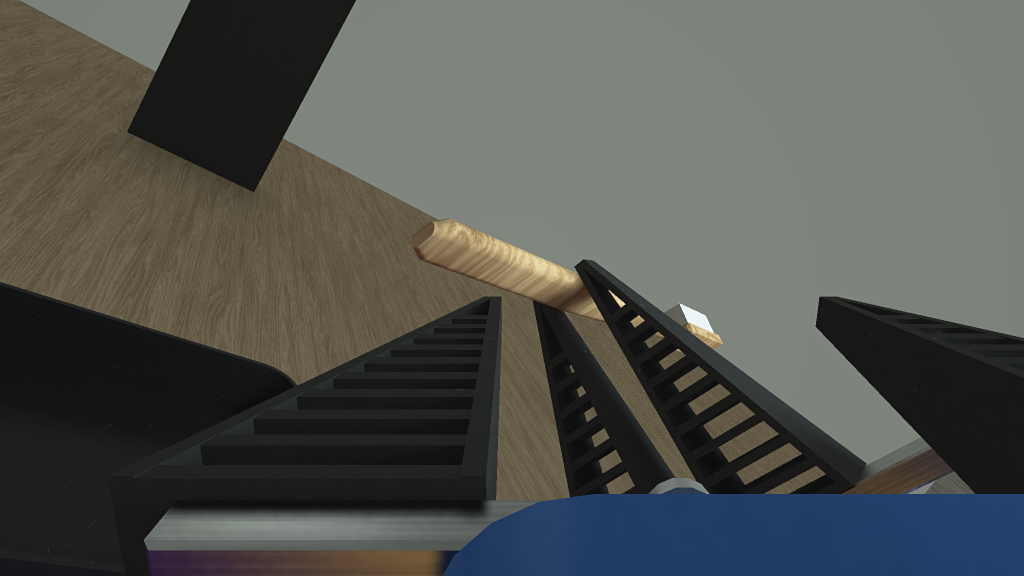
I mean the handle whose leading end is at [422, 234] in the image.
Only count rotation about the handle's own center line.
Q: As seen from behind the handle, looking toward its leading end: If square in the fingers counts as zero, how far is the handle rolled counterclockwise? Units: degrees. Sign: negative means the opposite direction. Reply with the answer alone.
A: +4.9
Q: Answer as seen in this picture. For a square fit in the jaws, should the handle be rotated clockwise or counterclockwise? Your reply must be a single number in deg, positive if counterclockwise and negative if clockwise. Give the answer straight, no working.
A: +4.9
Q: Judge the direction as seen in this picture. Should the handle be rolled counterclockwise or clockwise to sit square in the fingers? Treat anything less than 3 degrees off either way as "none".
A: Counterclockwise
